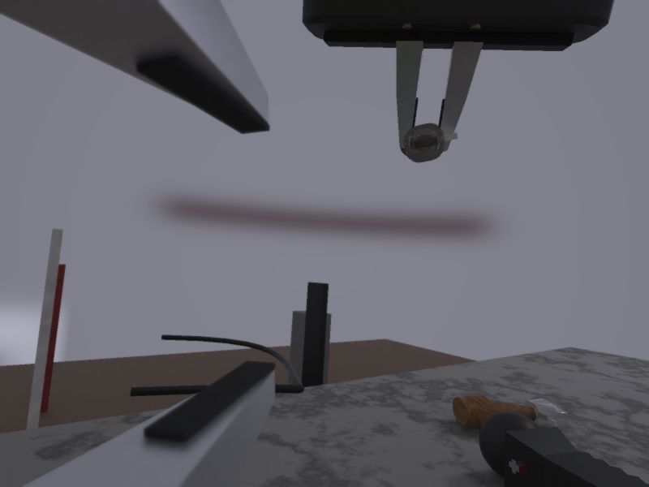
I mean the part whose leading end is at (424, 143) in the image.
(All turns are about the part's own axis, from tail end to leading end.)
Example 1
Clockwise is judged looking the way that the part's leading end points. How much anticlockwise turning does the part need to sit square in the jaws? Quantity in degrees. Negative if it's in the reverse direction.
+17.4

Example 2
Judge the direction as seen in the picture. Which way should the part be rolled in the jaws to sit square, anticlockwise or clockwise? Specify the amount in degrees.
17.4° clockwise

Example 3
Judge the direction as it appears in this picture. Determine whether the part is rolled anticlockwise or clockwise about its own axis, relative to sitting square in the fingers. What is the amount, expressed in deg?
17.4° anticlockwise
